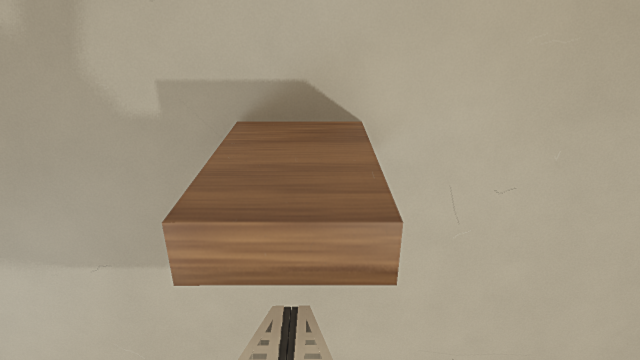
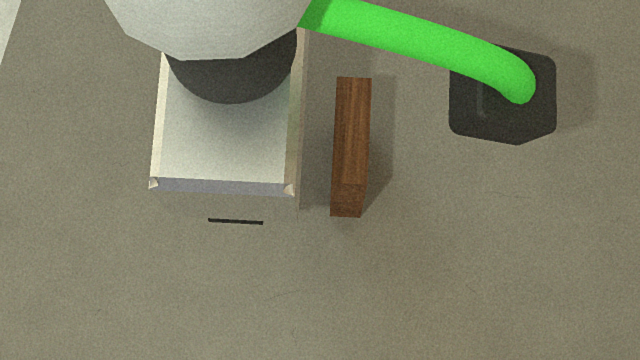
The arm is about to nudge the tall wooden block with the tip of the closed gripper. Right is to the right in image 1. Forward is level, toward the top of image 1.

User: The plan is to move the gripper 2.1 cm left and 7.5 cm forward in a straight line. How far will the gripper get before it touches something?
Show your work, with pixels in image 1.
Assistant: Path of the gripper's tip: (291, 324) to (205, 109)
Height above the table: 5.7 cm to 5.7 cm
After 3.0 cm, a finger hits the tall wooden block at (258, 285).
Answer: About 3.0 cm
